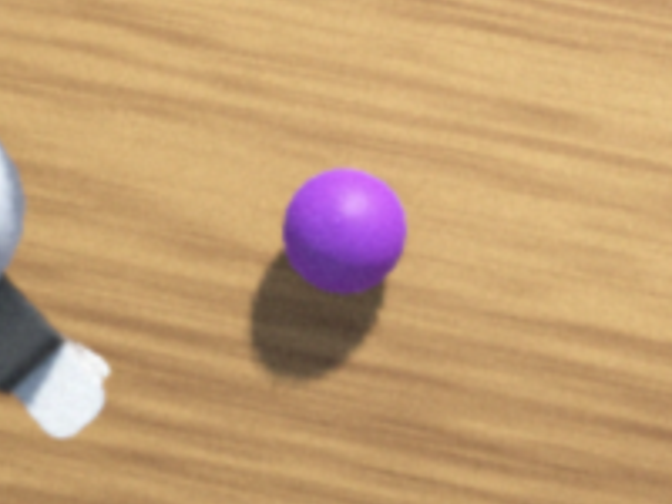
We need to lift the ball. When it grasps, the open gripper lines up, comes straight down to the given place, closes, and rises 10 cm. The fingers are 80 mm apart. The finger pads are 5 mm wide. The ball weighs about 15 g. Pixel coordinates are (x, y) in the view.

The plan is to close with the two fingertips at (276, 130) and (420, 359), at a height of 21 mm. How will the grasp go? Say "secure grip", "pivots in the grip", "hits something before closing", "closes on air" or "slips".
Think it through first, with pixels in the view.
Way in: clear.
The fingers overlap it by 15 mm from their tips.
Width at the pads: 34 mm
Once gripped, the pads press on it about 10° from head-on.
Weight: about 15 g
Center of mass: (344, 231), 1 mm horizontally from the middle of where it's gripped
The pads can hold that.
Answer: secure grip
